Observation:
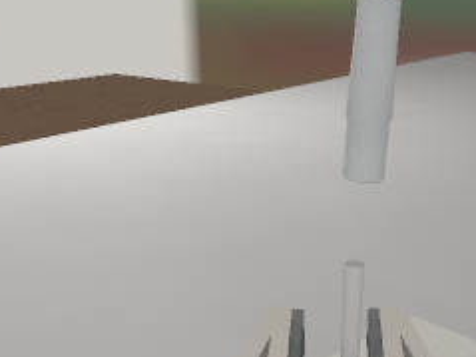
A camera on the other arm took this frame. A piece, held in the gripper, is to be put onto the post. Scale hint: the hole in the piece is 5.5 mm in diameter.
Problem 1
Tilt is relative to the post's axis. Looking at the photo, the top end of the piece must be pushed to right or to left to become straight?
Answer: left
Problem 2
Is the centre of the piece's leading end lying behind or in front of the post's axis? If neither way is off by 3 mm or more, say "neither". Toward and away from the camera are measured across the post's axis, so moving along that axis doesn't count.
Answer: neither
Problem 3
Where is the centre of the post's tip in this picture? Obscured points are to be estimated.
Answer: (354, 263)
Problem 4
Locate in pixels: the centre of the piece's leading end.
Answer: (363, 178)
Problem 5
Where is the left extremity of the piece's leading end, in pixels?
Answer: (342, 176)
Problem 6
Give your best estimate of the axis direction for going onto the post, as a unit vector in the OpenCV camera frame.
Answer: [-0.04, 0.92, 0.38]
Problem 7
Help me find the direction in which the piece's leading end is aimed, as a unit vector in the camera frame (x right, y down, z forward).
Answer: [-0.08, 0.93, 0.37]
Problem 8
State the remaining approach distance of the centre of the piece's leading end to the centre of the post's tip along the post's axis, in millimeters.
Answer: 22 mm
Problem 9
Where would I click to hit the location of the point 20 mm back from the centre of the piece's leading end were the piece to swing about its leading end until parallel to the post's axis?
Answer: (366, 93)
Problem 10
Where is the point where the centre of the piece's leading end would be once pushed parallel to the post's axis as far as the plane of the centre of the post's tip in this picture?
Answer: (359, 263)
